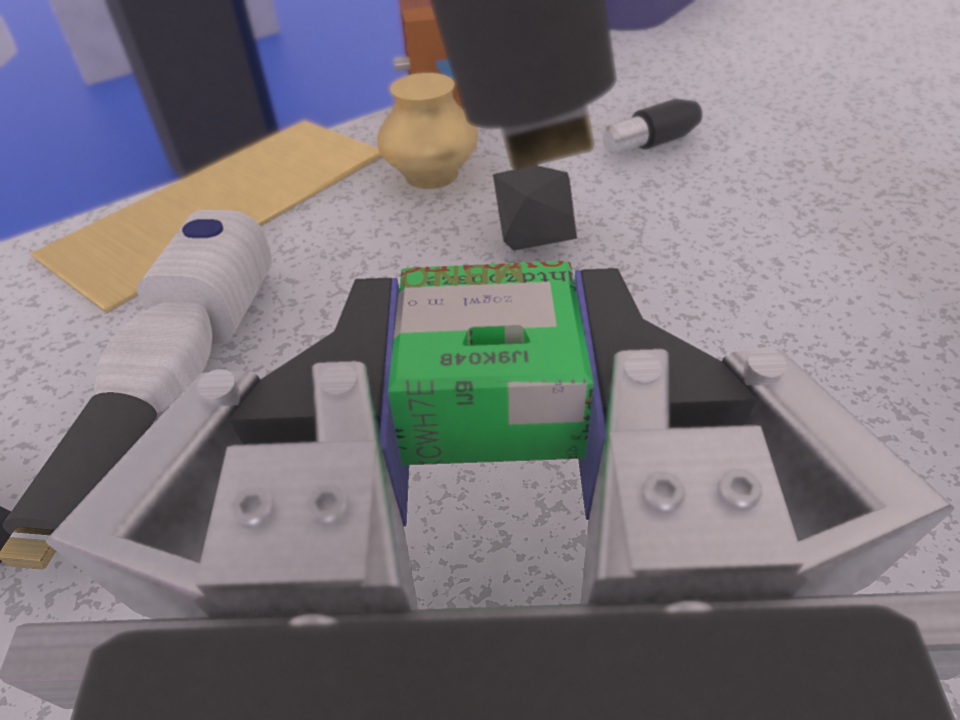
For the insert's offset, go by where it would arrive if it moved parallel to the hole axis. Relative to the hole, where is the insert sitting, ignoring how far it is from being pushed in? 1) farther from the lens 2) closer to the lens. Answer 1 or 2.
2

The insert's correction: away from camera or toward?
Away from the camera.

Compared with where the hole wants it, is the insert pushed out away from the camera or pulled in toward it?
Pulled in

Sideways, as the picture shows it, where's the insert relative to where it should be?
Too far right

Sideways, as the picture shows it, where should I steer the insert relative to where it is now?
Further left

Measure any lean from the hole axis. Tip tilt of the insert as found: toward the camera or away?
As found, the tip is tilted 2° away from the camera.

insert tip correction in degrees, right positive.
-13
